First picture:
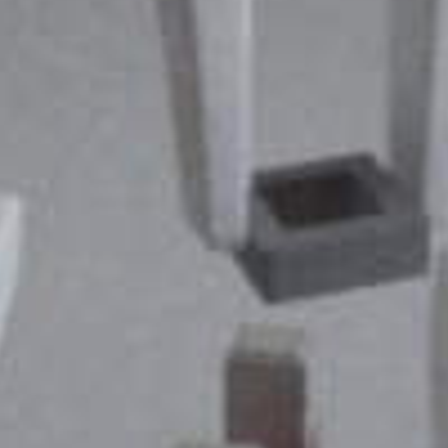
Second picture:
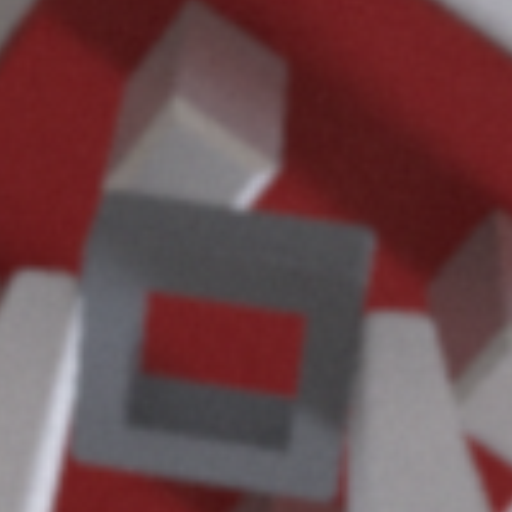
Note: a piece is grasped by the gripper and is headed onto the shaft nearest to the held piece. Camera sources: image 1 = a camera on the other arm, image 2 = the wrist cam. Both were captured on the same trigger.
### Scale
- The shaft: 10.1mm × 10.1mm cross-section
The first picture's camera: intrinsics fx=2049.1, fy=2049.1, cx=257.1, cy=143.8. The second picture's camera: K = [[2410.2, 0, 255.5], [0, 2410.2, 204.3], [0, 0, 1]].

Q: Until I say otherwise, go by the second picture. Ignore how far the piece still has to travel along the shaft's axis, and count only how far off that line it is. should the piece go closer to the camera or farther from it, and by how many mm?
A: closer to the camera, 4.9 mm
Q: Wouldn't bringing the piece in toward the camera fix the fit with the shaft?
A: Yes
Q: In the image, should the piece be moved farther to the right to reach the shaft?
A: No
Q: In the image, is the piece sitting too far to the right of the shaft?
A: Yes
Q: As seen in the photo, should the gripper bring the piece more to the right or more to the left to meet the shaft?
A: It should bring it more to the left.
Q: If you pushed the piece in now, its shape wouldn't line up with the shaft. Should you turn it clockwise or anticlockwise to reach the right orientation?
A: Turn it clockwise.
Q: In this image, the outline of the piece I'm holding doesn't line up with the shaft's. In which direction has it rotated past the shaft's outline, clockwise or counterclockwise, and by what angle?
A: Counterclockwise, 30°.
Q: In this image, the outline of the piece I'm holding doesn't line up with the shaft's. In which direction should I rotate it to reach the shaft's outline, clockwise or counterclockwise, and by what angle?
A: Clockwise, 30°.
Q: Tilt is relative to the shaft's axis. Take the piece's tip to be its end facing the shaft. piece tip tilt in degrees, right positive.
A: 4
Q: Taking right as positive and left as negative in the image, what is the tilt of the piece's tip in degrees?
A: 4°
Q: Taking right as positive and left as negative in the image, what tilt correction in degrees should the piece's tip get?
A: -4°
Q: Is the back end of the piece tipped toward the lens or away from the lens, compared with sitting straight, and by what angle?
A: Away from the lens, 6°
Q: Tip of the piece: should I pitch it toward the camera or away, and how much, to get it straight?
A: Away, 6°
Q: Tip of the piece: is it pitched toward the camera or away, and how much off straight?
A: Toward, 6°
